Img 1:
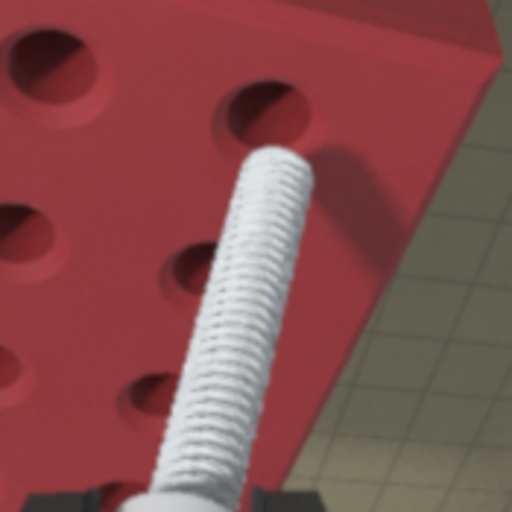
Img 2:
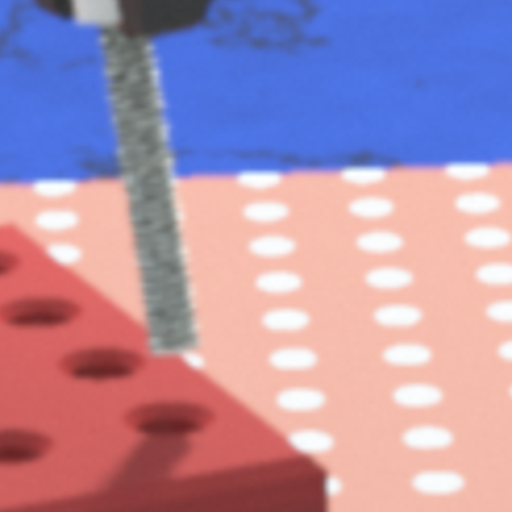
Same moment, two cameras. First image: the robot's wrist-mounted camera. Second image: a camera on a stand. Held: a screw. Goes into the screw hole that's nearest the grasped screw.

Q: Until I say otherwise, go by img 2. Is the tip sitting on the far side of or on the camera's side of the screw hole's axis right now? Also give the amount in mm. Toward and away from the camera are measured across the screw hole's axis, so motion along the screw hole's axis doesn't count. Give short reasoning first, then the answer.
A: Img 2: tip at (175, 350), screw hole at (168, 418)
Img 1: tip at (277, 175), screw hole at (269, 126)
Let g be the gap along the axis, d the offset away from img 2's camera, and s the offset to the right in img 2
s ≈ 0.8 mm
In img 2 it looks 7.3 mm out along the axis: 0.93 g + 0.37 d = 7.3
In img 1 it looks 3.9 mm out along the axis: 0.61 g - 0.57 d - 0.55 s = 3.9
Solving: g = 7.6 mm, d = 0.6 mm
Answer: 0.6 mm to the far side
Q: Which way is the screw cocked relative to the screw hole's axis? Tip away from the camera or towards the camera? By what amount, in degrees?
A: 11° towards
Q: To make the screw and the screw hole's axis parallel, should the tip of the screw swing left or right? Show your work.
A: Tip at (175, 350)
30 mm back along its center line: (131, 76)
If it were straight, that would be at (171, 83)
The difference has a component of 40.2 px left
At about 9.56 px/mm, that's 40.2 / 9.56 = 4.2 mm
Its rear end leans asin(4.2 / 30) = 8° that way, so its tip points right
Answer: left
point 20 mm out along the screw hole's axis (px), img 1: (287, 291)
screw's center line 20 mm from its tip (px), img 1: (232, 350)
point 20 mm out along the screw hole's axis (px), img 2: (166, 244)
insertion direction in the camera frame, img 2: [0.08, 0.92, 0.39]
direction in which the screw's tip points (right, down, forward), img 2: [0.19, 0.96, 0.19]
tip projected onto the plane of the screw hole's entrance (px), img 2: (176, 416)
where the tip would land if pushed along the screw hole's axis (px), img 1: (271, 116)
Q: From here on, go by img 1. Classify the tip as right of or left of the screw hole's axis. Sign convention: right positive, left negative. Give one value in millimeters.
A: 0.2
